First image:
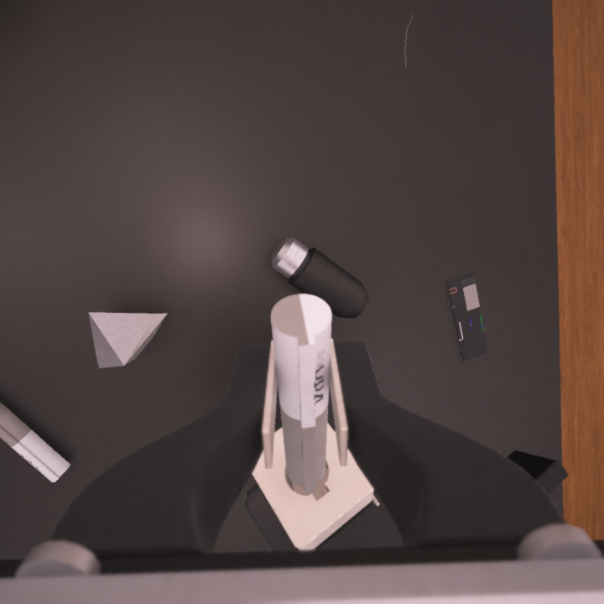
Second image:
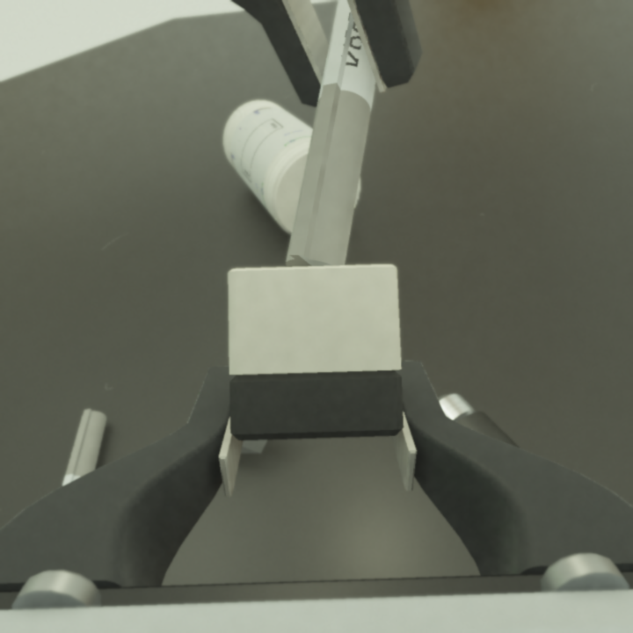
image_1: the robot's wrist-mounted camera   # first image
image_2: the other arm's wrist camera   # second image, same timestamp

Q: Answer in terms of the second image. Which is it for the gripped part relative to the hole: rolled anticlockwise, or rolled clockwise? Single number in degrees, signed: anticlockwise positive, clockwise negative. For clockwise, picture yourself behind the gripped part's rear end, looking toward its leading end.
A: -26
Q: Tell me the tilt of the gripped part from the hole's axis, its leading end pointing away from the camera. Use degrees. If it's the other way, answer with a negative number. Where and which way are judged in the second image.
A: -7
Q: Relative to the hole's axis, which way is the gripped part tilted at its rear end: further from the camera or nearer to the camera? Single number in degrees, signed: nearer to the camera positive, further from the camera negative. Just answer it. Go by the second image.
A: -7
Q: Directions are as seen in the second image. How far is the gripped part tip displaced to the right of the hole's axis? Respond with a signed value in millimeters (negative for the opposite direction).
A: 0
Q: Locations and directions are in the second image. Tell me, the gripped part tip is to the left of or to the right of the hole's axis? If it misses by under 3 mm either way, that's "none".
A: none
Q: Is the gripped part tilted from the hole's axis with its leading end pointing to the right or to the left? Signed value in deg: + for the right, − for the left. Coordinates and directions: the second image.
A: -12
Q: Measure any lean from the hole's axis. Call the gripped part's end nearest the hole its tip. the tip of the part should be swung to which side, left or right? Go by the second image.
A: right
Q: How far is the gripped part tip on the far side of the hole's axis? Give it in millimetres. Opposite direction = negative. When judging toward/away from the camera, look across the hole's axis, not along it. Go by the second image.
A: 0
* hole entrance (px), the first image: (306, 470)
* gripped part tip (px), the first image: (306, 467)
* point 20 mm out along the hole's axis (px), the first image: (295, 450)
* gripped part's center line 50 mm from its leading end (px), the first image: (302, 339)
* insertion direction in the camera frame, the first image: [0.13, 0.56, 0.82]
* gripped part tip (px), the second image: (314, 269)
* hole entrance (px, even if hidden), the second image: (312, 281)
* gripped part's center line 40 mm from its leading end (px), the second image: (351, 71)
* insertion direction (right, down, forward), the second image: [0.03, 1.00, -0.08]
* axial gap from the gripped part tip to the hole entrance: 2 mm
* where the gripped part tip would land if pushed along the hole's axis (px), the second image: (314, 281)
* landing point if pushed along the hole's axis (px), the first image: (307, 469)
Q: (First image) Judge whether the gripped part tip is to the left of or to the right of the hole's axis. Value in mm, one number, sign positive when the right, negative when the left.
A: 0
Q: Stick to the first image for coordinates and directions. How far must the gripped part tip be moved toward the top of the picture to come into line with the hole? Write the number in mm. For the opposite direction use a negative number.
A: 0
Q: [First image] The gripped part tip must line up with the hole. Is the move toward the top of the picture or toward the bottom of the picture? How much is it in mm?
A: 0 mm
